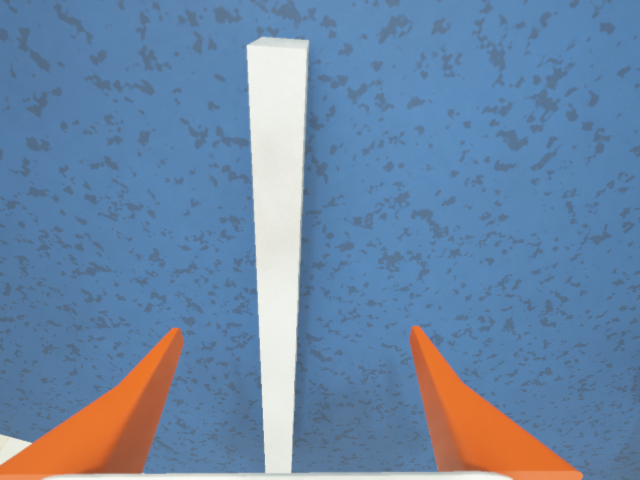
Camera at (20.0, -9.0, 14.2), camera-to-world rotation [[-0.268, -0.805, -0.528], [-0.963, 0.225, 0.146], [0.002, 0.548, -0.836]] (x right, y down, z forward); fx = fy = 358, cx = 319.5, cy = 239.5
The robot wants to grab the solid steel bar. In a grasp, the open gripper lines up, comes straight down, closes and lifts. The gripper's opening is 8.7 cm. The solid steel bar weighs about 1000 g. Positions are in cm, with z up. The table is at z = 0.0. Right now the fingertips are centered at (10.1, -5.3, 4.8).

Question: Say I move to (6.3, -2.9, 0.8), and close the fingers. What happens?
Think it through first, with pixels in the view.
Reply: Open fingertips: (198, 333) and (359, 331)
Their height above the table: 0.8 cm
Way in: clear.
The fingers overlap it by 2.3 cm from their tips.
Width at the pads: 1.7 cm
Once gripped, the pads press on it about 5° from head-on.
Weight: about 1000 g
Center of mass: (280, 334), 0.8 cm horizontally from the middle of where it's gripped
The pads can hold that.
Answer: It's held firmly, and lifts cleanly.
